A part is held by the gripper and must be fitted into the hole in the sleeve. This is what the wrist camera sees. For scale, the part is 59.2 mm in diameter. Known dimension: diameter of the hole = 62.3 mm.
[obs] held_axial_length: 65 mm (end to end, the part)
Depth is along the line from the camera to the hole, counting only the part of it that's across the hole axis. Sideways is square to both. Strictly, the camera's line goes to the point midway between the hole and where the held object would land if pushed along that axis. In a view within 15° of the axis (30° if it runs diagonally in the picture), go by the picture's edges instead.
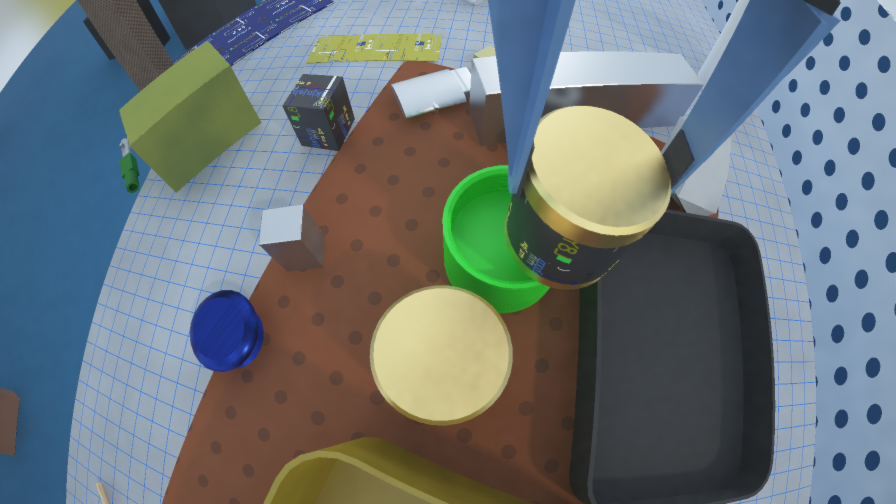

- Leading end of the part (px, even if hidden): [561, 235]
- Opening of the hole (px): [512, 221]
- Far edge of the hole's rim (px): [533, 177]
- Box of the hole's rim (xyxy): [451, 171, 570, 279]
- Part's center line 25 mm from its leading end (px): [575, 211]
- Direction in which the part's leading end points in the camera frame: [0.00, 0.39, 0.92]
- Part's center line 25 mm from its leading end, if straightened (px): [575, 211]
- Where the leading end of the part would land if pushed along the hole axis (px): [561, 235]
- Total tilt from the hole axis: 0°
